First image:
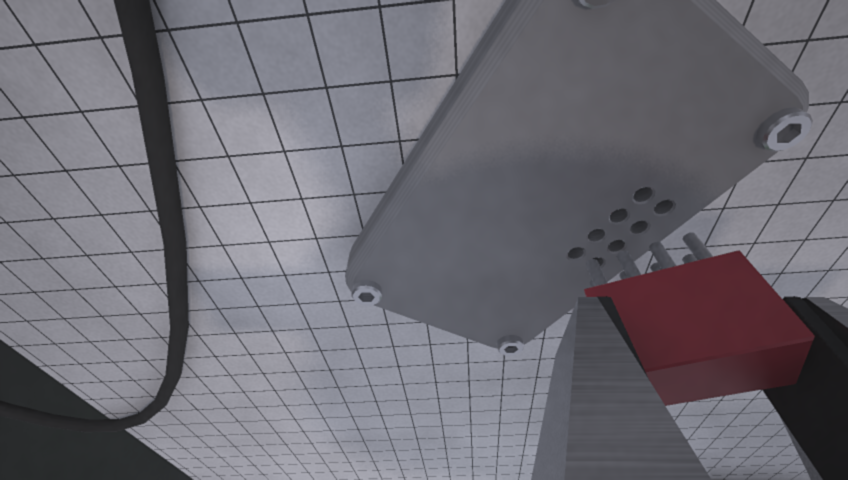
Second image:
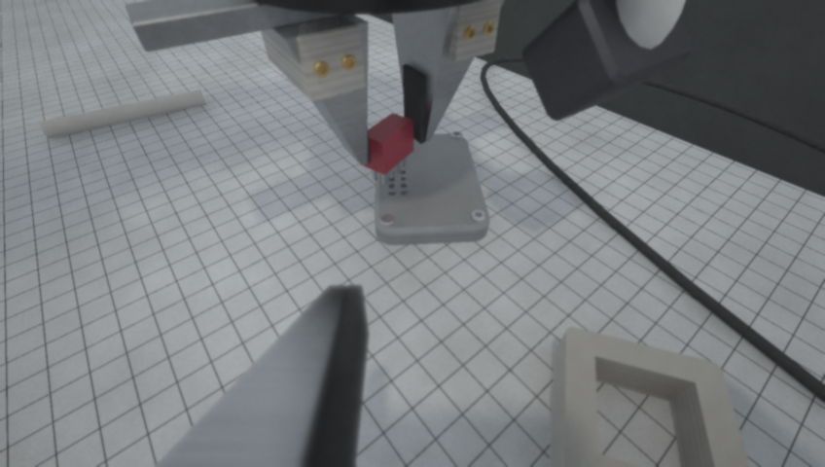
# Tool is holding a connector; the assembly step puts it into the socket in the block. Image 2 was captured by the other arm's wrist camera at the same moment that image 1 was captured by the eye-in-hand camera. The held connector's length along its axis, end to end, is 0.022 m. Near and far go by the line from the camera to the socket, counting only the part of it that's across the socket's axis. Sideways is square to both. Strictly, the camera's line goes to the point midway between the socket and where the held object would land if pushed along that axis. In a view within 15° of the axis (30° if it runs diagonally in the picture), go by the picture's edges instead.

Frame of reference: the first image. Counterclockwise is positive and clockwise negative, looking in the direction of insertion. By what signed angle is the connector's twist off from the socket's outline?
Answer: -37°
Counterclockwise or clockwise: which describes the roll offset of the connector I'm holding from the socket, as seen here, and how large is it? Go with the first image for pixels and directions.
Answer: Clockwise, 37°.
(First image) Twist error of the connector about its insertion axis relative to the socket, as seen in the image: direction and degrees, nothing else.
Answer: clockwise 37°
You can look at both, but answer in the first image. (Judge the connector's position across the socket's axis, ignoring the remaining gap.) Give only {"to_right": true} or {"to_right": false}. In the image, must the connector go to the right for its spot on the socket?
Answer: {"to_right": false}
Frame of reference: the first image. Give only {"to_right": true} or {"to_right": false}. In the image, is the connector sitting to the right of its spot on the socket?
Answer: {"to_right": true}
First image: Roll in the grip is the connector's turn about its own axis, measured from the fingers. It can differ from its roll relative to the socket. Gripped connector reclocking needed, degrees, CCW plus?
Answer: -23°
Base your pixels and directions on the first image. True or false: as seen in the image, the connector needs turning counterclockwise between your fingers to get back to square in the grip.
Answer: False
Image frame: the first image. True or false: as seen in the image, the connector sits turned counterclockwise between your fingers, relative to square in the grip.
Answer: True
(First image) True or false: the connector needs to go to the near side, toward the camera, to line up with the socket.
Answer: True
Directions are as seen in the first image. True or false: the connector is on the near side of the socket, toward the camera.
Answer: False
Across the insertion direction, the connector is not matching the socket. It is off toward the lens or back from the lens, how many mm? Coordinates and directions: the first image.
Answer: Back from the lens, 3 mm.
